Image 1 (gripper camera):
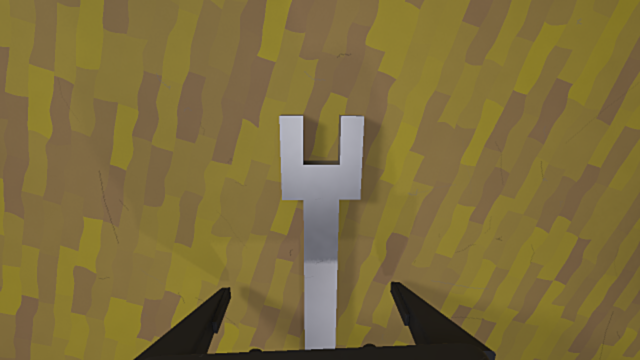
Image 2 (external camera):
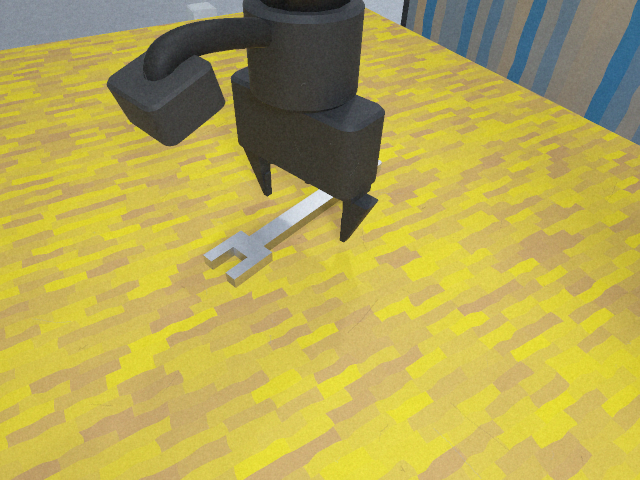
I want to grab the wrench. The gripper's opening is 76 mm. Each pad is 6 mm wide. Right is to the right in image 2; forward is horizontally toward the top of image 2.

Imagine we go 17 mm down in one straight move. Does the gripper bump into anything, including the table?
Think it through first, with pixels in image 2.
Path of the gripper's tip: [304, 216] to [304, 231]
Height above the table: 6 mm to -11 mm
After 7 mm, a finger hits the table at [266, 202].
Answer: Yes
